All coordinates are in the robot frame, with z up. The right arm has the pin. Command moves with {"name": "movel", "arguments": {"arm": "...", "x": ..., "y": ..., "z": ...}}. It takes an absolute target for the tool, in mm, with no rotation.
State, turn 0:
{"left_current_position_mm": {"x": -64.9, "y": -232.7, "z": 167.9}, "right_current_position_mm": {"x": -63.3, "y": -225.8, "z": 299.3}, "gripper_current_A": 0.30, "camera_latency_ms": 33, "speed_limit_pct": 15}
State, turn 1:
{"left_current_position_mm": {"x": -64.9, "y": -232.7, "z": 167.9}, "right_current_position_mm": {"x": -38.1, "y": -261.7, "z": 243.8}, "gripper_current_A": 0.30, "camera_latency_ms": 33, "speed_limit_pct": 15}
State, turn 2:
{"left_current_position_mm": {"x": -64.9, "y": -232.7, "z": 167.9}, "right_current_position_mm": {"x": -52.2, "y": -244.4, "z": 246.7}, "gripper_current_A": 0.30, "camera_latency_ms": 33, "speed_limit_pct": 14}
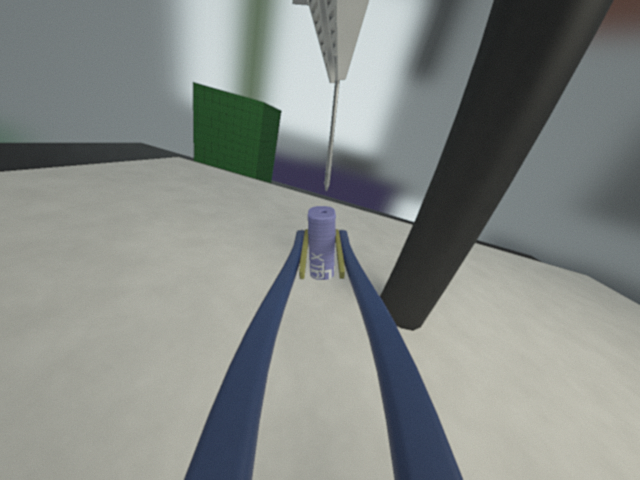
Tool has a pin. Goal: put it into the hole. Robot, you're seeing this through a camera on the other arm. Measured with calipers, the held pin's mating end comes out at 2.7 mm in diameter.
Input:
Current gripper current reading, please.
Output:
0.30 A
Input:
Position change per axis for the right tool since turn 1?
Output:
{"x": -14.1, "y": 17.3, "z": 2.9}
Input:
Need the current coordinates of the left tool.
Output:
{"x": -64.9, "y": -232.7, "z": 167.9}
